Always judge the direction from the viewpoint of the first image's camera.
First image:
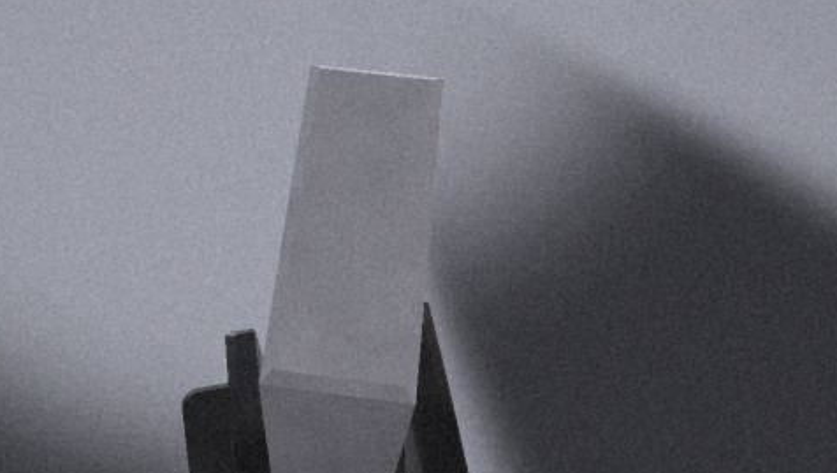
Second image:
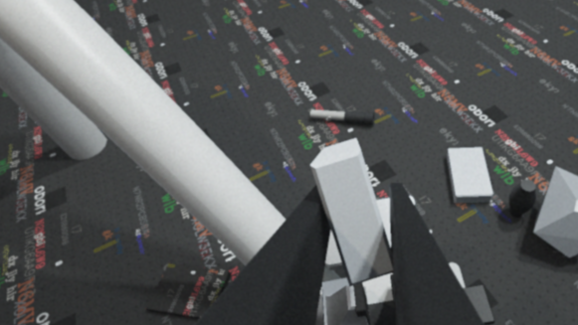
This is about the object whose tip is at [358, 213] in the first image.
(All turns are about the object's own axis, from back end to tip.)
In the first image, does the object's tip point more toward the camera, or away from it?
toward
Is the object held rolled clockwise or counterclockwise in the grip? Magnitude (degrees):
15° clockwise
